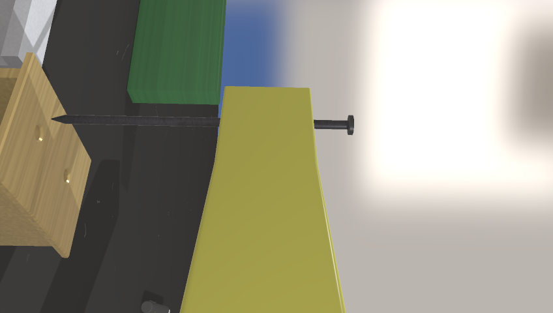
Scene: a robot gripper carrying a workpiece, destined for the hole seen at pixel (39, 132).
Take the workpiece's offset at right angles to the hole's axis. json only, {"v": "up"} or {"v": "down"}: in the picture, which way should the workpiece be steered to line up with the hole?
{"v": "down"}
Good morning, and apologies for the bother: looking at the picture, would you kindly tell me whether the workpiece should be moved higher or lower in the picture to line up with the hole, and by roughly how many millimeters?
Lower, by 3.5 mm
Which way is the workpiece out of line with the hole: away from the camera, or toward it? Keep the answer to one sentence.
It is out of line away from the camera.
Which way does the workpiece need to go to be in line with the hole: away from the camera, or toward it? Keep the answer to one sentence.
It needs to go toward the camera.
